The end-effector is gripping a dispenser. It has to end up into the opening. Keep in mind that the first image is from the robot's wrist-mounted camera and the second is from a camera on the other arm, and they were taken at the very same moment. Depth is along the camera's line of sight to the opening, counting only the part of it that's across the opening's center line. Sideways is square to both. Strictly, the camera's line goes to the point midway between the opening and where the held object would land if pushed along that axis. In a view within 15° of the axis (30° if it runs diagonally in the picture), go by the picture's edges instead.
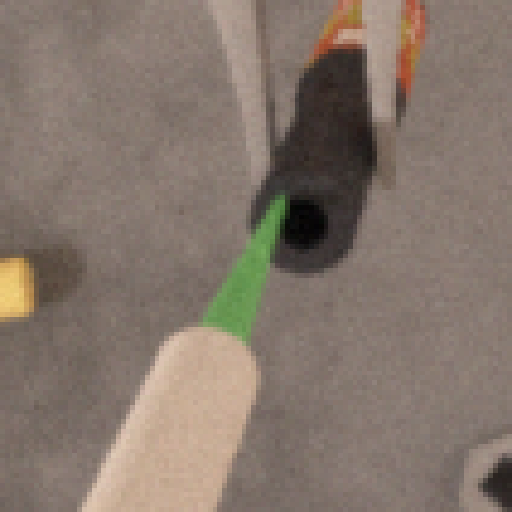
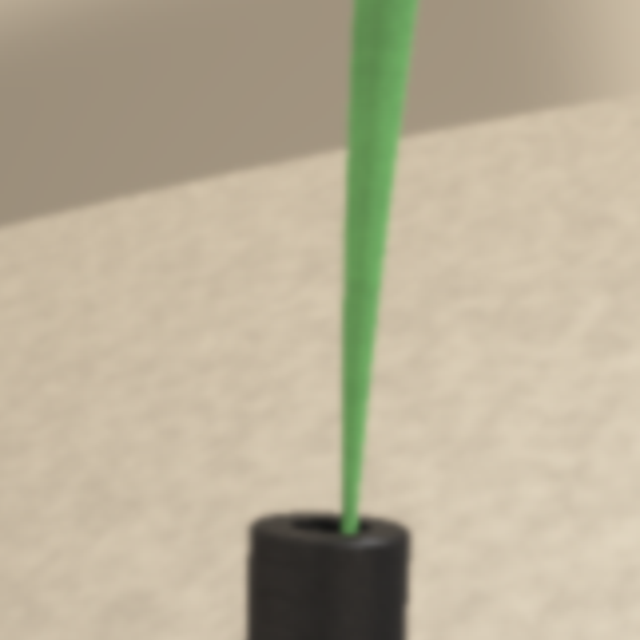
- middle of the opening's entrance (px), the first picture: (302, 224)
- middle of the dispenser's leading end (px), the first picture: (281, 200)
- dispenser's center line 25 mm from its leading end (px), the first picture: (251, 268)
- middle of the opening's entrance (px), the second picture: (330, 525)
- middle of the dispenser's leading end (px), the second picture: (348, 532)
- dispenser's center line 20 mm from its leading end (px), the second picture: (362, 285)
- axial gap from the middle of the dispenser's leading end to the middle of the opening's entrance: 0.2 mm
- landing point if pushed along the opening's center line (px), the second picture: (348, 534)
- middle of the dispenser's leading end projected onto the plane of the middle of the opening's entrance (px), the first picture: (281, 200)
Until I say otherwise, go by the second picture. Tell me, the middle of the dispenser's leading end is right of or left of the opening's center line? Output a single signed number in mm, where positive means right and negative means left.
1.5
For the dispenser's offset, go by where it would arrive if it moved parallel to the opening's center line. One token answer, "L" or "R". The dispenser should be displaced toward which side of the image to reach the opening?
L
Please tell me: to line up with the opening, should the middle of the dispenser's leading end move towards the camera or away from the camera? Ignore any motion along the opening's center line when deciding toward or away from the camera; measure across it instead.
away
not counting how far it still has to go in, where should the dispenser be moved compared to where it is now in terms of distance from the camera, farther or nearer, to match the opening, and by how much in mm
farther, 3.8 mm
